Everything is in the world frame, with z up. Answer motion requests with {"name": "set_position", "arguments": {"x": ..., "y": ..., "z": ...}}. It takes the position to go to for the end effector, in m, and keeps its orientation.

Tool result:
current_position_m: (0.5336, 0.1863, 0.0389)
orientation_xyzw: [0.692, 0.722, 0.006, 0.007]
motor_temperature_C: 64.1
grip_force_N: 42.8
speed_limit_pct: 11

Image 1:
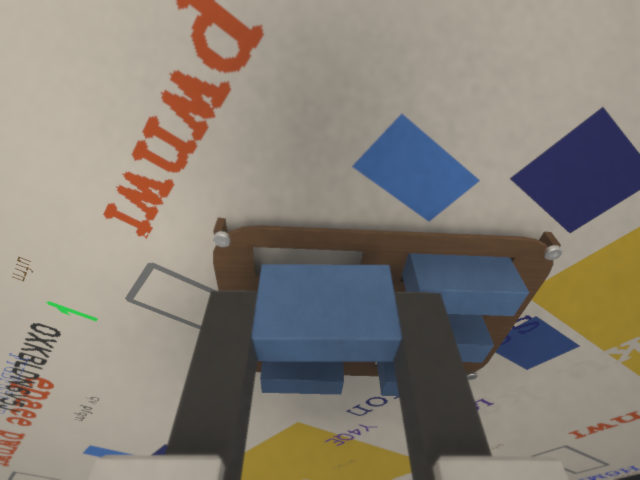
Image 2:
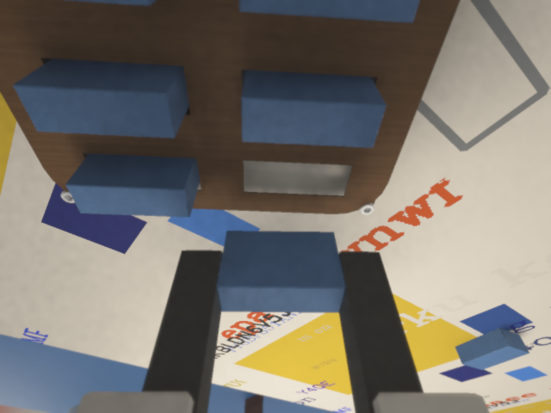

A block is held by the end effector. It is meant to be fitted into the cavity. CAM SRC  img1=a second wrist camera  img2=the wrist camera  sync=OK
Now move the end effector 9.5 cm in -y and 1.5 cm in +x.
{"name": "set_position", "arguments": {"x": 0.5486, "y": 0.0913, "z": 0.0389}}

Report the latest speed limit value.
11%
